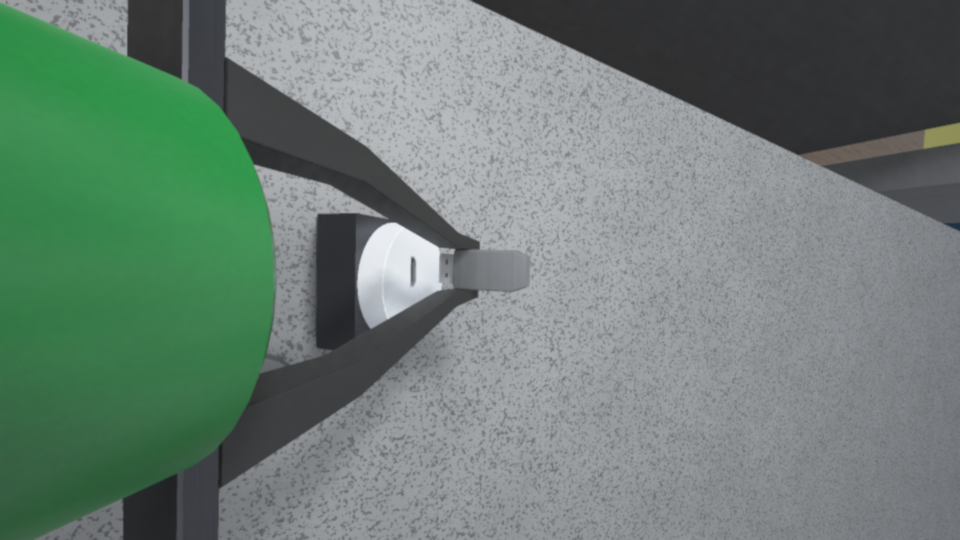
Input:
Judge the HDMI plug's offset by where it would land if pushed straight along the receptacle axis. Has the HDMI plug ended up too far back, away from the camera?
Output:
No
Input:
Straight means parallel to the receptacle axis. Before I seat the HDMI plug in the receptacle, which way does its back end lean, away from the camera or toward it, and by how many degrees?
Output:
Toward the camera, by 2 degrees.
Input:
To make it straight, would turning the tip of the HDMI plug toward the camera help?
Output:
Yes
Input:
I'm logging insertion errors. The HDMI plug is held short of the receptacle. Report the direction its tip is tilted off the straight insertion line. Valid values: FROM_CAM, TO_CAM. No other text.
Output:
FROM_CAM
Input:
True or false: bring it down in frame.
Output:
True
